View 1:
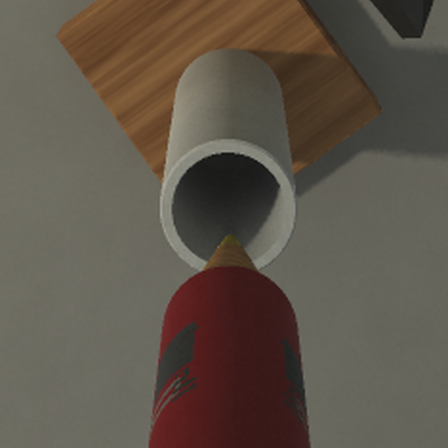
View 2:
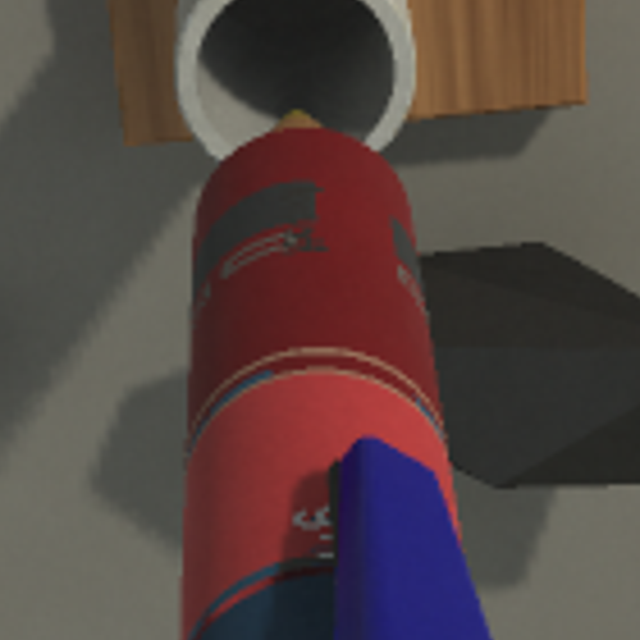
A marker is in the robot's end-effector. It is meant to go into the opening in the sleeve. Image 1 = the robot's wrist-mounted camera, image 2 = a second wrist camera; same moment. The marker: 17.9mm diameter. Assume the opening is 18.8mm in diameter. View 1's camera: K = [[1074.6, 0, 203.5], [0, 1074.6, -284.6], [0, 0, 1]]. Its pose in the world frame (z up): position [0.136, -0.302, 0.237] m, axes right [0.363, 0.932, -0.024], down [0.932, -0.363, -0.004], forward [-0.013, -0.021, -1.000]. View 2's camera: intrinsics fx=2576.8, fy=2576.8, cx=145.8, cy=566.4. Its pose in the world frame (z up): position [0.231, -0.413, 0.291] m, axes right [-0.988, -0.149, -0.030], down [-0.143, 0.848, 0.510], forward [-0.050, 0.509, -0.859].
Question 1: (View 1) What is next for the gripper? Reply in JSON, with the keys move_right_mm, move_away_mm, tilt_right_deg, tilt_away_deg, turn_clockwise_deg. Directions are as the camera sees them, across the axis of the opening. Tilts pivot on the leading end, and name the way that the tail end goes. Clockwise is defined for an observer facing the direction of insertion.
{"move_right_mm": -0.3, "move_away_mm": 0.1, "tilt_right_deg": 0, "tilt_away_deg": 0, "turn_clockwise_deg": 0}
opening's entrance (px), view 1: [228, 209]
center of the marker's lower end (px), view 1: [230, 240]
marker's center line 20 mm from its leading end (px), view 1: [230, 311]
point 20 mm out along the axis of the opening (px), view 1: [228, 271]
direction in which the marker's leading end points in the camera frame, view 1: [0.03, 0.00, 1.00]
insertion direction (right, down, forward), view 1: [0.02, 0.00, 1.00]
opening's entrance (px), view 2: [295, 74]
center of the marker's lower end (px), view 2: [296, 119]
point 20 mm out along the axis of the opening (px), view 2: [299, 154]
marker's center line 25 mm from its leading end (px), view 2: [302, 228]
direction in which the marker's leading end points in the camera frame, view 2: [0.03, -0.51, 0.86]
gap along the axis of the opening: 0.011 m
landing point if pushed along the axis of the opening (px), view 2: [293, 78]
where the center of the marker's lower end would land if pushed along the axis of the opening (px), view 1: [230, 208]
